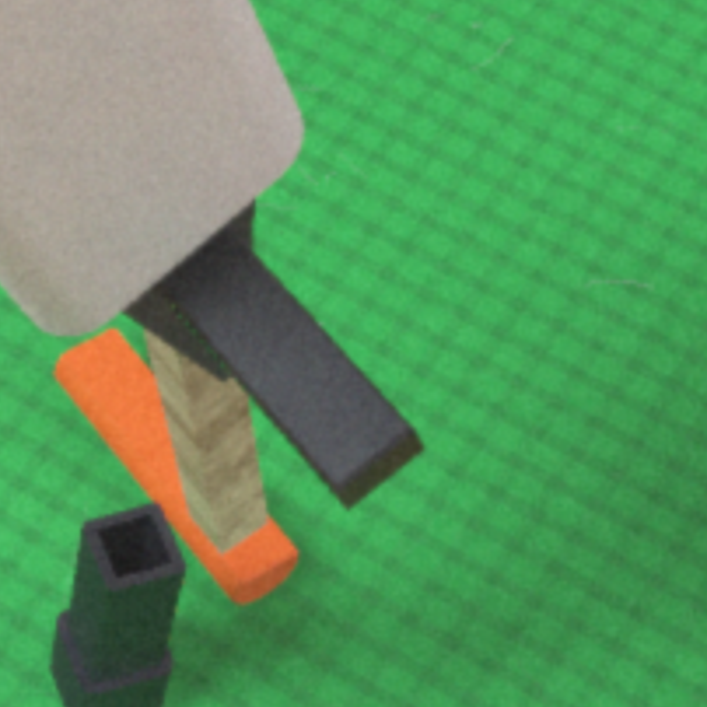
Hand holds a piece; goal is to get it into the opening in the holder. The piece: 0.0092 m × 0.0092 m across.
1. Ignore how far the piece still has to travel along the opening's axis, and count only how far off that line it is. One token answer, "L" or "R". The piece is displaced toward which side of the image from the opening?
R

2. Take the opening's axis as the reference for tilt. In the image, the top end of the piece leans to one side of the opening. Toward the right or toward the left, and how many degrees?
Toward the left, 12°

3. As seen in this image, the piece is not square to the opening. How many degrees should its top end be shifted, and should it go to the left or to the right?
12 degrees, to the right

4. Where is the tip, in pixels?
[228, 518]

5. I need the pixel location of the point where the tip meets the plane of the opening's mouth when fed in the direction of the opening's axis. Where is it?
[214, 566]

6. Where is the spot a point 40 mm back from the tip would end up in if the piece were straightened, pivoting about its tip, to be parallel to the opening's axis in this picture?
[268, 376]

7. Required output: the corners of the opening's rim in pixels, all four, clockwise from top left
[95, 529], [151, 513], [172, 562], [116, 578]

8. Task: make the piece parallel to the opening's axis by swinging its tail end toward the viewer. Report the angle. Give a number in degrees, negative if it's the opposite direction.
-9

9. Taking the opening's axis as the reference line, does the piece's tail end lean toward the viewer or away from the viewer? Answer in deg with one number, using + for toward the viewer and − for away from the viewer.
+9

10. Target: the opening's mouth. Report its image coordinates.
[134, 545]

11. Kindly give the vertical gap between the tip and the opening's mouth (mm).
15.7 mm

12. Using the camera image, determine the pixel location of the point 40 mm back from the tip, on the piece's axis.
[204, 402]

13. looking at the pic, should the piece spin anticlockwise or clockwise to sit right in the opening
clockwise

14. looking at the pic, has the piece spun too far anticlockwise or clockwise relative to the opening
anticlockwise

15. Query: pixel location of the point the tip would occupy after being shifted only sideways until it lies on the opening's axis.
[144, 497]
